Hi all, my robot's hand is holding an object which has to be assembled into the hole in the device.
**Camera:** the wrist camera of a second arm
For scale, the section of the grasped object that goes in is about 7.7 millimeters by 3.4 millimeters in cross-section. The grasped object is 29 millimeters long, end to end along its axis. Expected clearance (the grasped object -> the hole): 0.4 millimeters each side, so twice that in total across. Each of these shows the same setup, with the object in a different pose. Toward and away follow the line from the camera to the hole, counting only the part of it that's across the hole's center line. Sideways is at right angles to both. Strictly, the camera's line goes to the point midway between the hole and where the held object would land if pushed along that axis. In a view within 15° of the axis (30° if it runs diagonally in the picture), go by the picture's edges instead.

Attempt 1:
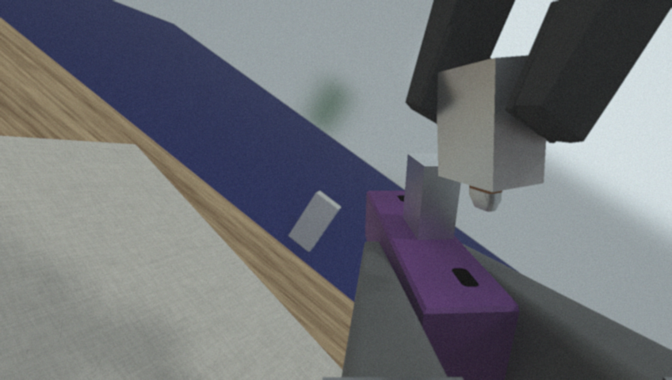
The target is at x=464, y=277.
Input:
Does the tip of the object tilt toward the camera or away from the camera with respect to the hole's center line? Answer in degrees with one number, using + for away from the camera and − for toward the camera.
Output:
-1
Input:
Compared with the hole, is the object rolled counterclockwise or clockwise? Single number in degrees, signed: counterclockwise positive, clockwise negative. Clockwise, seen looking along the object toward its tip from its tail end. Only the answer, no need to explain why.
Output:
11
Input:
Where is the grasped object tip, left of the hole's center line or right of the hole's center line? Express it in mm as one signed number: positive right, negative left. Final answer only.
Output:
2.0
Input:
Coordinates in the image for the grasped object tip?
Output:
x=484, y=208
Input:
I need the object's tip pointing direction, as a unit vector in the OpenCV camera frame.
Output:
[0.10, 0.96, 0.25]
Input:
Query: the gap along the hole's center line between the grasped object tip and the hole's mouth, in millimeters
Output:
19.1

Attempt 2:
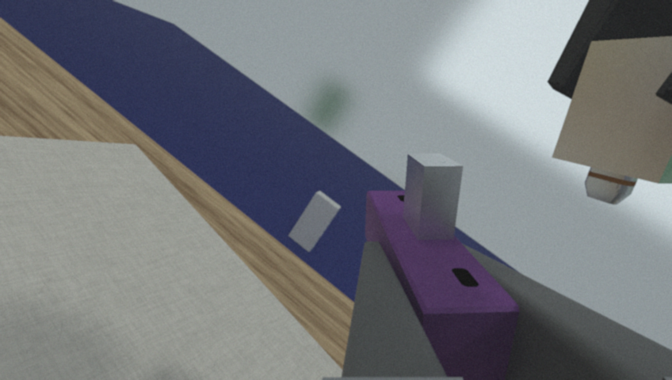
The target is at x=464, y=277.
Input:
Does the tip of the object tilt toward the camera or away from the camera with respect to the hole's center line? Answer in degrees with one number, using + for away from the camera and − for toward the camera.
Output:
-4
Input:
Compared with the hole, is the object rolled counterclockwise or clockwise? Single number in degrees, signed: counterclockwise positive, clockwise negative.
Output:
21
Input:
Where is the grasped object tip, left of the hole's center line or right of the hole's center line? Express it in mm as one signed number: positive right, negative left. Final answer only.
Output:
22.5
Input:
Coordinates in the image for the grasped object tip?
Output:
x=601, y=200
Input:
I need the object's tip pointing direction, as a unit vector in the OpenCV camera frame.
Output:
[-0.13, 0.94, 0.32]
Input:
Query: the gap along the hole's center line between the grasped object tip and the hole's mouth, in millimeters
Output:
22.3

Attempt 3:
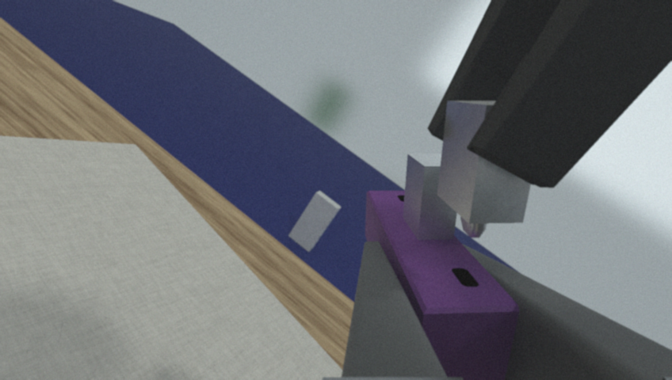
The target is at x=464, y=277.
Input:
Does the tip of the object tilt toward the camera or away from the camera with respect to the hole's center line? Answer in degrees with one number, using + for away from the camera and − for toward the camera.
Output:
0
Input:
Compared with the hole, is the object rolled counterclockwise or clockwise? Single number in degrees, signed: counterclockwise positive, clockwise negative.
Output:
0
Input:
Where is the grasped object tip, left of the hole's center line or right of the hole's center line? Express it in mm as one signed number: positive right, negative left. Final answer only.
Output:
0.0
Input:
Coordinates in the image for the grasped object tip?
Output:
x=471, y=233
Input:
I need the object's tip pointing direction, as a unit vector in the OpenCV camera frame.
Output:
[0.00, 0.95, 0.32]
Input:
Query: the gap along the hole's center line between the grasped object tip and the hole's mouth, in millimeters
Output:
11.7

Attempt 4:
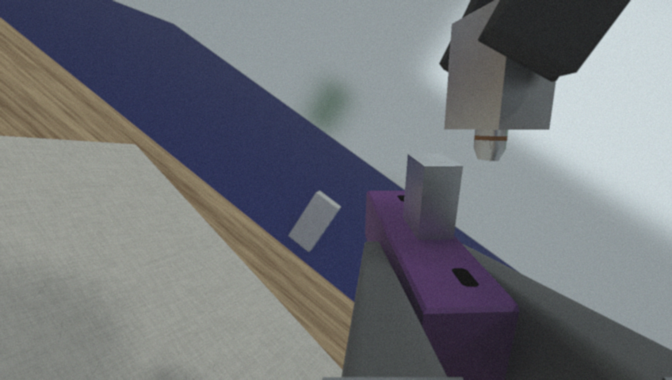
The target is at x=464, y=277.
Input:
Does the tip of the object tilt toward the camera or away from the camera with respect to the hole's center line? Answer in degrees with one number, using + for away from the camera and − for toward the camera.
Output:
-6
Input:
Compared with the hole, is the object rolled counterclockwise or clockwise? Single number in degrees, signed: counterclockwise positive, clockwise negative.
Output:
10
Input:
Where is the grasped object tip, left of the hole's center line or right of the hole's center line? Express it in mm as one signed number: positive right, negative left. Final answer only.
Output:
1.1
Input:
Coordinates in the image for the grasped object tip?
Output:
x=487, y=159
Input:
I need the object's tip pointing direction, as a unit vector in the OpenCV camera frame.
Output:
[0.00, 0.98, 0.21]
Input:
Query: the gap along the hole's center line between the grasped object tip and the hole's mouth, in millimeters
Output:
29.1

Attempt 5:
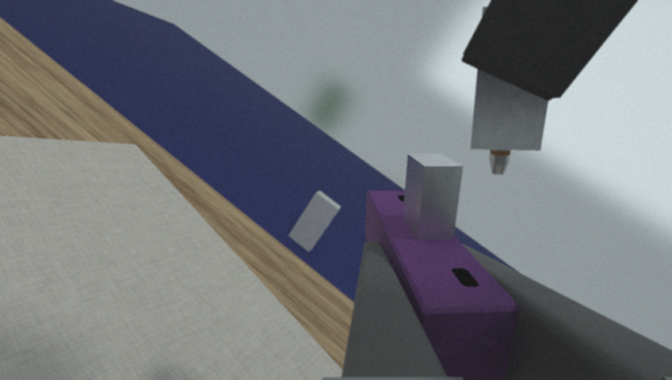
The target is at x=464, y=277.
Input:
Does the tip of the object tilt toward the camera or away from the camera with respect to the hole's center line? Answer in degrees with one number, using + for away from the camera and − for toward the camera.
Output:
3
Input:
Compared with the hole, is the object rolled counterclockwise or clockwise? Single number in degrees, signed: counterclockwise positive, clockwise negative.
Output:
-25
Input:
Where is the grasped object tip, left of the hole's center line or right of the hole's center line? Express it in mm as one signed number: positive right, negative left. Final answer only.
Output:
3.2
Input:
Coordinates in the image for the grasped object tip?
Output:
x=497, y=171
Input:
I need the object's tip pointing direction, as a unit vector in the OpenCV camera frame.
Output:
[0.06, 0.94, 0.34]
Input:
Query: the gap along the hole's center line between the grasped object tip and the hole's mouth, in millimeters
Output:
27.5

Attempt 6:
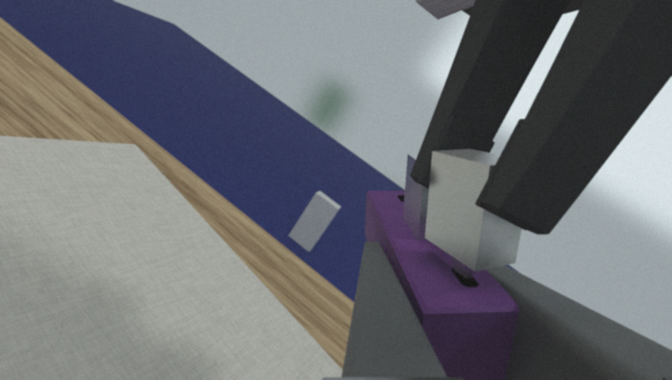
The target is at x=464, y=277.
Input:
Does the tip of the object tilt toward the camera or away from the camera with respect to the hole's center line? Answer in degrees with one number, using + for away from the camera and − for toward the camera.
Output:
-1
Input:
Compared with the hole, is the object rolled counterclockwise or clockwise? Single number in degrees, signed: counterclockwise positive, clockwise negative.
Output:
16
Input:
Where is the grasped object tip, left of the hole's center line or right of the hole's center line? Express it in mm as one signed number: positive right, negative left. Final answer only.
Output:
-0.4
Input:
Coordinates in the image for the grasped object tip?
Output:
x=463, y=273
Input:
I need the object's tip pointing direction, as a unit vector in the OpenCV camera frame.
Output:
[0.00, 0.96, 0.29]
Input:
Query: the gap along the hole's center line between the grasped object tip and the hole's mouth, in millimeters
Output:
0.2
